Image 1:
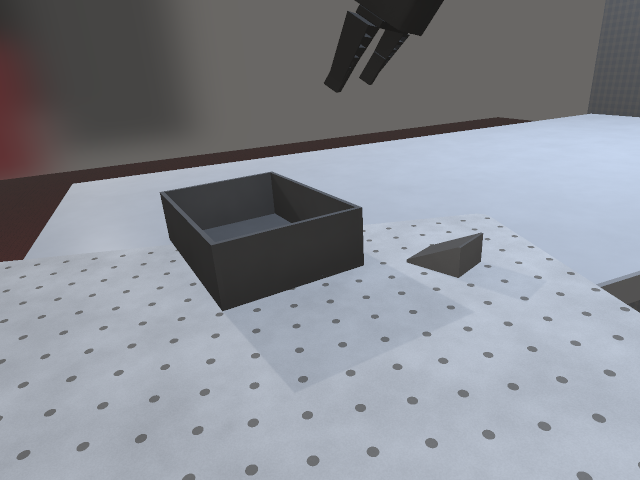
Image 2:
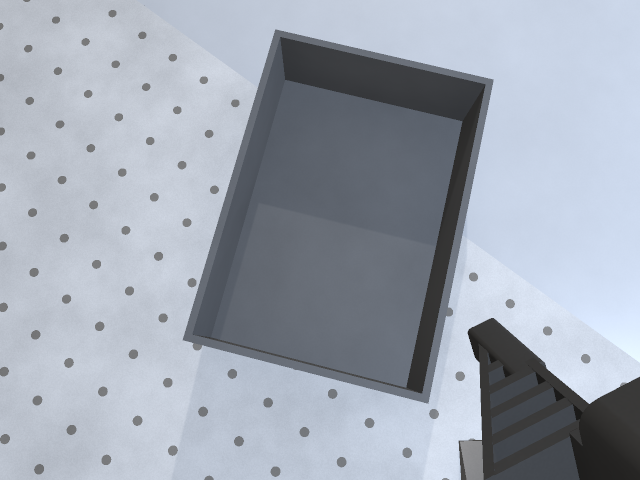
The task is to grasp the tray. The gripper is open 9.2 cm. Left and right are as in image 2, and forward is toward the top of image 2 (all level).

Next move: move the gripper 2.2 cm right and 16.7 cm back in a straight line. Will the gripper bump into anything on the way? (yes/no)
no
